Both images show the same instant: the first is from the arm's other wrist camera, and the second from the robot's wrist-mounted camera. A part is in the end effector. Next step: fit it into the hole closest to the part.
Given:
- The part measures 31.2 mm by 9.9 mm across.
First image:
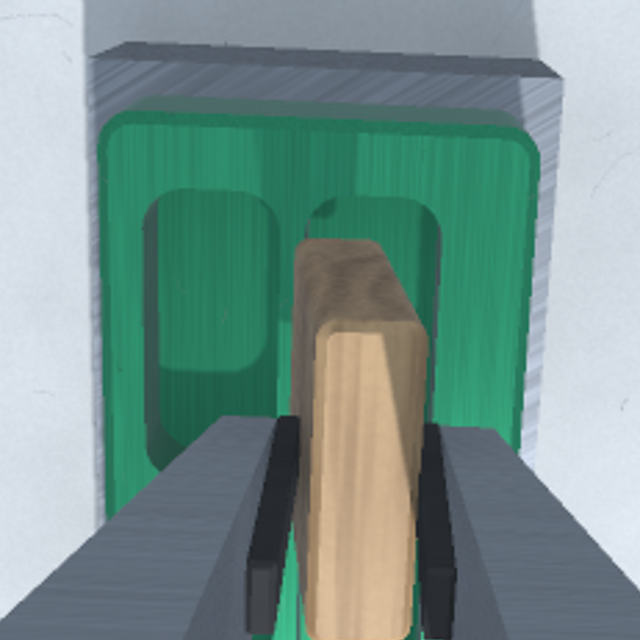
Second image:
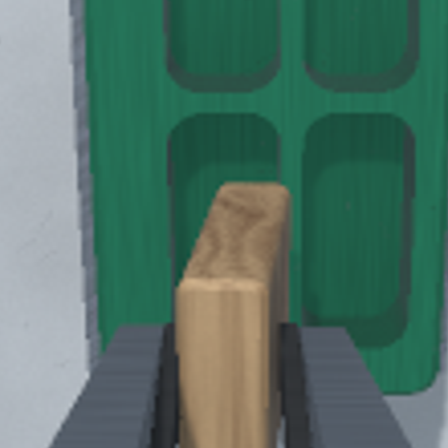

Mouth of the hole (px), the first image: (369, 347)
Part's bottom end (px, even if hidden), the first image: (333, 372)
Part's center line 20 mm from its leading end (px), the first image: (349, 429)
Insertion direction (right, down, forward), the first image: [-0.02, -0.32, 0.95]
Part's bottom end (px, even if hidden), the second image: (253, 289)
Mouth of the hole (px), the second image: (225, 235)
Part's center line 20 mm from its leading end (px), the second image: (238, 348)
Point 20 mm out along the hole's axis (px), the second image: (224, 283)
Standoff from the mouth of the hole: 17.8 mm
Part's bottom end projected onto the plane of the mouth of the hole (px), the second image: (252, 246)
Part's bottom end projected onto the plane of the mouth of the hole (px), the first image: (338, 332)
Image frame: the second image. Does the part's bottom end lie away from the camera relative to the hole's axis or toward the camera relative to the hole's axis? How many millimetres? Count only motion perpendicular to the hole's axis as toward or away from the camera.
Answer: Away, 1.8 mm
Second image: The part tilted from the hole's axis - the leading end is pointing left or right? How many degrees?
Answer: Right, 6°
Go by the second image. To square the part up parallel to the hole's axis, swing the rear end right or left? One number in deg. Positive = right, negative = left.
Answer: 6
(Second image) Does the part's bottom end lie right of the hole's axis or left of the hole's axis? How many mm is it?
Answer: Right, 4.0 mm
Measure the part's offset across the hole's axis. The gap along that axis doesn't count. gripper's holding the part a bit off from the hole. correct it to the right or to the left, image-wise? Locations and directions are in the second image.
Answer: to the left
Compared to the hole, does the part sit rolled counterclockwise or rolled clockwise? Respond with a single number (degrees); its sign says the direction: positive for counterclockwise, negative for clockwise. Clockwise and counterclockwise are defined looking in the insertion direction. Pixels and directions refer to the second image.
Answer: -1
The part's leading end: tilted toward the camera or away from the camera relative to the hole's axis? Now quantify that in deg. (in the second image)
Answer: 0°
